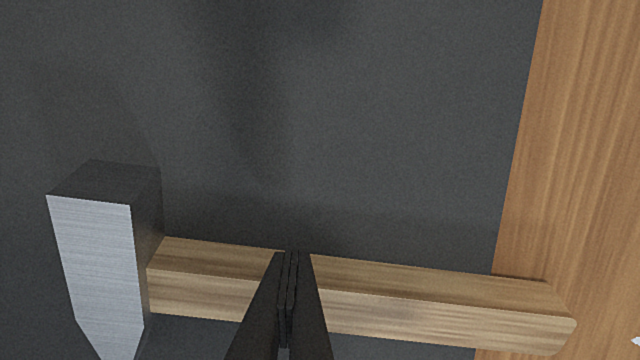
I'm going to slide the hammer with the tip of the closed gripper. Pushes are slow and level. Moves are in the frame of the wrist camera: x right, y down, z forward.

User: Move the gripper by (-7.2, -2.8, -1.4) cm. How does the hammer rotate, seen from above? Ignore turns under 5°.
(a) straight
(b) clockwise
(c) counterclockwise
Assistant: c

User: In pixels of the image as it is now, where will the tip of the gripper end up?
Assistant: (44, 183)
